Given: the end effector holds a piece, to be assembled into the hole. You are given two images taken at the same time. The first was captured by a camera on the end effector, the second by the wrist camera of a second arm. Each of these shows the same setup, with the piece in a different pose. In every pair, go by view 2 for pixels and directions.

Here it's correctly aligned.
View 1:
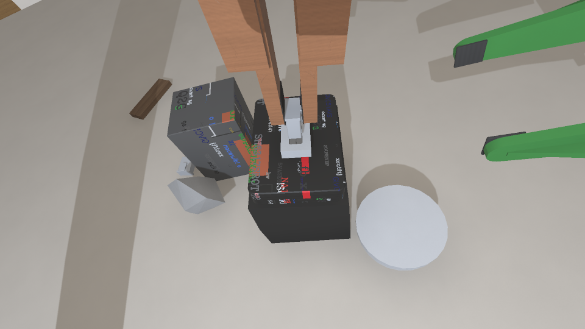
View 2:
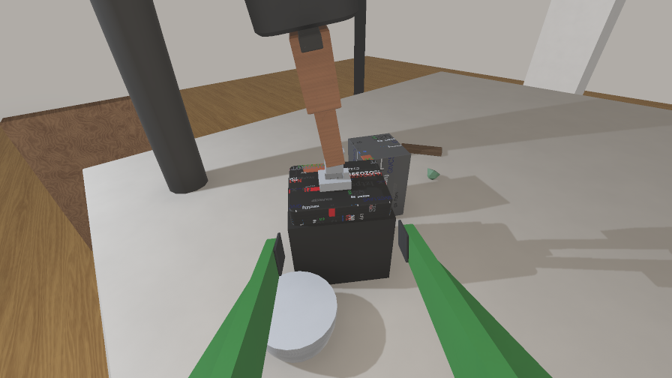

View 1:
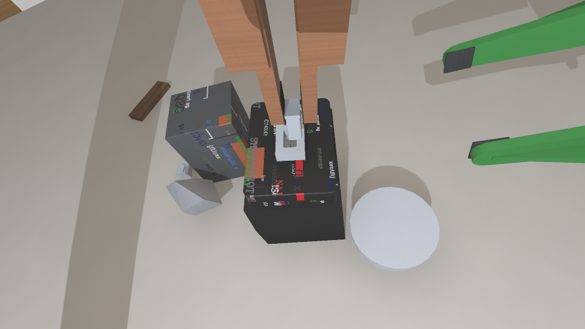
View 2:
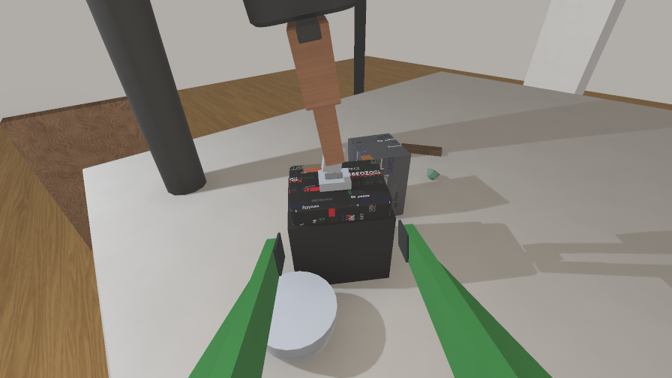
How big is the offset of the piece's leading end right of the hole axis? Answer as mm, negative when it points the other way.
-3

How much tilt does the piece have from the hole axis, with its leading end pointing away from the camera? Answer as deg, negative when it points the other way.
-2.3

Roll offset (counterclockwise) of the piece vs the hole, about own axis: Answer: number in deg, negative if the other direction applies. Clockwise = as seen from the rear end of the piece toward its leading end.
0.0

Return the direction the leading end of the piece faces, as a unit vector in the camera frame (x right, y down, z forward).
[-0.14, 0.79, 0.60]
